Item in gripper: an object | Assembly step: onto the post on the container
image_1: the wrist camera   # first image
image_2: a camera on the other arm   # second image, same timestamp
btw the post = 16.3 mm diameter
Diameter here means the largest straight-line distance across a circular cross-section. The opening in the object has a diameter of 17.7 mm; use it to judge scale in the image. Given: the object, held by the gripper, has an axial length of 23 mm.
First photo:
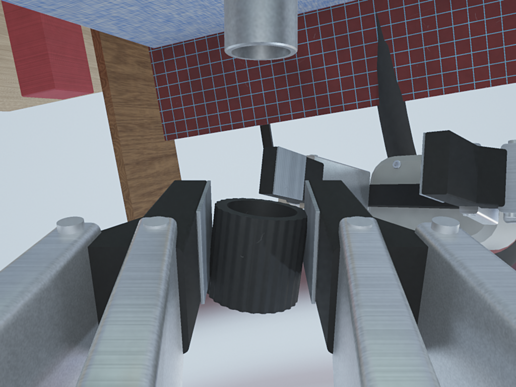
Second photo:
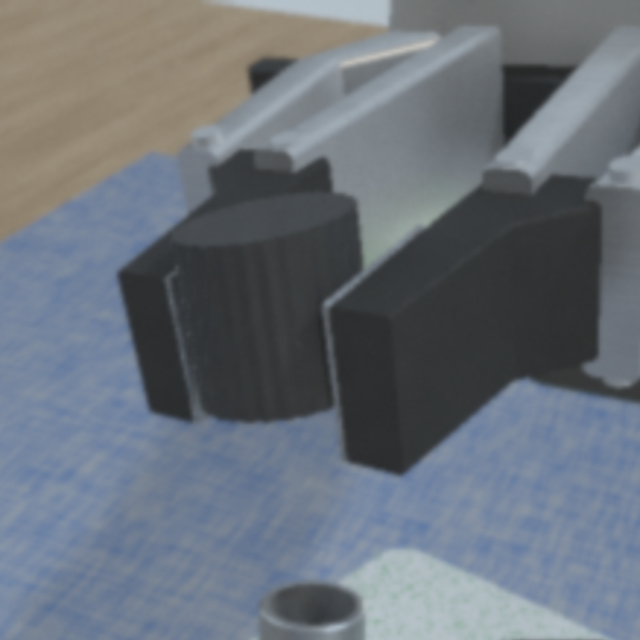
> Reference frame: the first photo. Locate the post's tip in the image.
(260, 52)
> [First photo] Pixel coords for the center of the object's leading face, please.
(262, 208)
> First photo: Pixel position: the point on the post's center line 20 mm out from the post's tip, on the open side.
(261, 142)
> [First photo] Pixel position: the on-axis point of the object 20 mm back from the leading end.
(253, 283)
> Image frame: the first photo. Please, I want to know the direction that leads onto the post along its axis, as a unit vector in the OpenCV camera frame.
[0.00, -1.00, -0.09]
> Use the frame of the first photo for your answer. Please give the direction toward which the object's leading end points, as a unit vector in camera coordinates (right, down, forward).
[0.11, -0.98, -0.18]
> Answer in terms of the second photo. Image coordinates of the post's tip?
(312, 603)
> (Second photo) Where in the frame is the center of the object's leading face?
(286, 389)
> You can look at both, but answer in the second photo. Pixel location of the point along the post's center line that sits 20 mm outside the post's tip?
(315, 481)
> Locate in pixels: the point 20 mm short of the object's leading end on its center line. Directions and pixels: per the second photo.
(265, 238)
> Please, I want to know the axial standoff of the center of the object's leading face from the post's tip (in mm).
35.9 mm
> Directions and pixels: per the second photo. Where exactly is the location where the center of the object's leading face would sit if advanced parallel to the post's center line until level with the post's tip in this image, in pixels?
(282, 624)
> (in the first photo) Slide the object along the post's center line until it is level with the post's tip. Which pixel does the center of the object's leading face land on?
(261, 60)
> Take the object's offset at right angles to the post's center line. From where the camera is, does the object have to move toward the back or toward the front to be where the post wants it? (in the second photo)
back
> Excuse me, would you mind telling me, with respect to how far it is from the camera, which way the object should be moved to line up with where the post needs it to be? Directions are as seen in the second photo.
Farther from the camera
